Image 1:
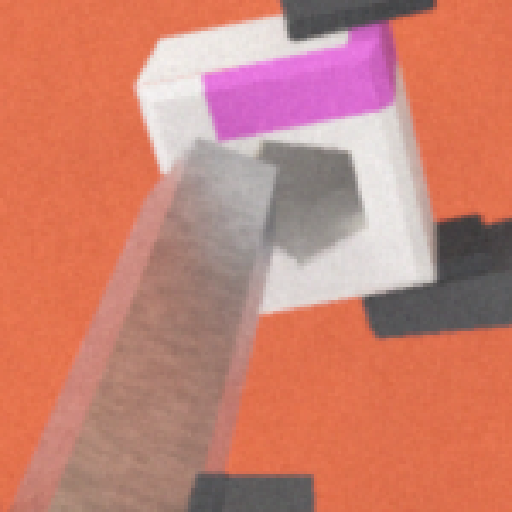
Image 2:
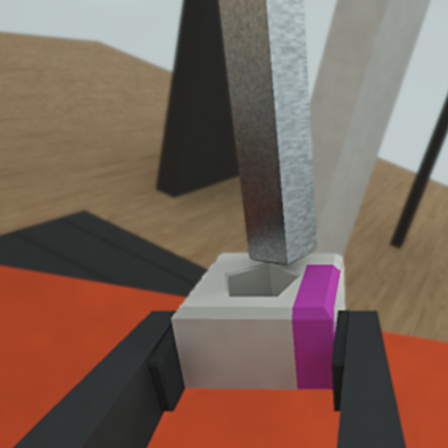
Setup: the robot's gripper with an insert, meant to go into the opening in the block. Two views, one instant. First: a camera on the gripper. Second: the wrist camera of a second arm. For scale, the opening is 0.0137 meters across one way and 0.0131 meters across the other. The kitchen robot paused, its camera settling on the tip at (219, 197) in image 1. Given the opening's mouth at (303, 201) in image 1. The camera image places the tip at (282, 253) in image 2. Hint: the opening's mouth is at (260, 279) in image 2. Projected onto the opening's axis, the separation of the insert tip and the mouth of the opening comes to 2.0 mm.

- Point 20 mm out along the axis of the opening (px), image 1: (285, 295)
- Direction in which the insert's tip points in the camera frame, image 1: [-0.01, -0.46, 0.89]
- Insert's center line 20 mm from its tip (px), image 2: (274, 154)
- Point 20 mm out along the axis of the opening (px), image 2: (248, 176)
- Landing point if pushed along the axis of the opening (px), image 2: (283, 262)
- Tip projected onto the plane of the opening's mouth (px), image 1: (222, 189)
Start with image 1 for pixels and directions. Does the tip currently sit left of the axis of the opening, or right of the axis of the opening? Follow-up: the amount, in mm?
Left, 8 mm
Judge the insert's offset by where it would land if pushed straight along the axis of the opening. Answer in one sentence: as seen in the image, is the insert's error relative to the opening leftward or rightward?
Its error is leftward.
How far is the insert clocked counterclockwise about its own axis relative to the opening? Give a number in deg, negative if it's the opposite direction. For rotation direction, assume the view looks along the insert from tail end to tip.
-16
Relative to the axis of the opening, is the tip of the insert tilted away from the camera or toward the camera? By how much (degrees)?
0 degrees
